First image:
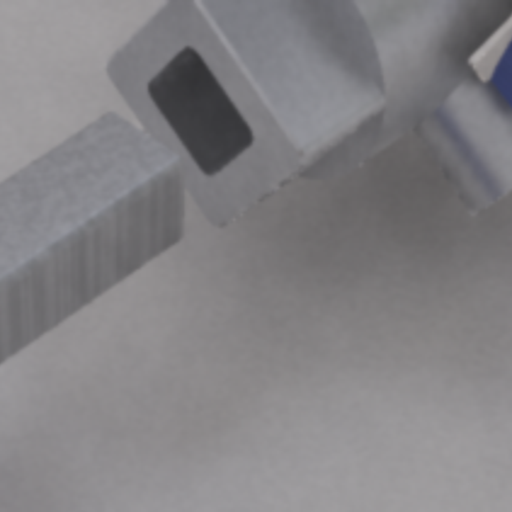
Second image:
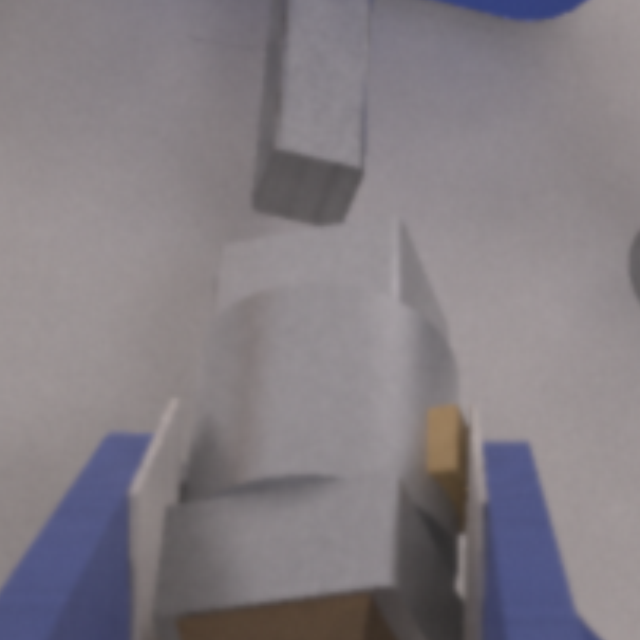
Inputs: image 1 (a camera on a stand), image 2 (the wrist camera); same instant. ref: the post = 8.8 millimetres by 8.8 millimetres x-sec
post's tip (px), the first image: (145, 176)
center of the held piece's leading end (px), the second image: (334, 290)
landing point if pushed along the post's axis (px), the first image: (114, 169)
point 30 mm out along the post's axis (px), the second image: (287, 462)

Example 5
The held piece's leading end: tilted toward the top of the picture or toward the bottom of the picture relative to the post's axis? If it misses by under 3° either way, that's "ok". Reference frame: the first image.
ok

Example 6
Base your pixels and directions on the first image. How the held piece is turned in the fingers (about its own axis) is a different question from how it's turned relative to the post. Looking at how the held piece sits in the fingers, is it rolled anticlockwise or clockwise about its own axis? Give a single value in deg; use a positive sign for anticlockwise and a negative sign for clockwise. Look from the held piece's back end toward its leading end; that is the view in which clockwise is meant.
17

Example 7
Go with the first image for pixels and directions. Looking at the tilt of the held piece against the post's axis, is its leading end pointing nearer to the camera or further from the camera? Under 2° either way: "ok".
ok
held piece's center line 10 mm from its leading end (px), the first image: (286, 54)

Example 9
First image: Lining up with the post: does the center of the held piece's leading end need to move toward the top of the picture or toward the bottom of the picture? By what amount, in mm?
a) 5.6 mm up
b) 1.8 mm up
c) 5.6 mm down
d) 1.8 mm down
d

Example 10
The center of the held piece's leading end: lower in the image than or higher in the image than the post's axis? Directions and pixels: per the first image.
higher
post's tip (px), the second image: (307, 190)
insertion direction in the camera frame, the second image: [0.02, -0.77, 0.64]
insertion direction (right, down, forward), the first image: [-0.76, 0.56, -0.34]
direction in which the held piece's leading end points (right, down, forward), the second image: [0.02, -0.77, 0.64]
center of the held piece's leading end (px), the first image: (199, 112)
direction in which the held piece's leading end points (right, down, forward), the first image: [-0.76, 0.56, -0.34]
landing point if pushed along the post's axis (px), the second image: (339, 210)

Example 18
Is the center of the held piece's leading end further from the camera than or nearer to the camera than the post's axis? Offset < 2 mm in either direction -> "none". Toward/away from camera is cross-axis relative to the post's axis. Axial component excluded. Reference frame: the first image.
further

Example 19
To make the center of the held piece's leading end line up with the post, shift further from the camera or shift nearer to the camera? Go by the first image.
nearer

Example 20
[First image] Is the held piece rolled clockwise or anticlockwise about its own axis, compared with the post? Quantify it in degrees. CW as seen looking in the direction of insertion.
34° anticlockwise
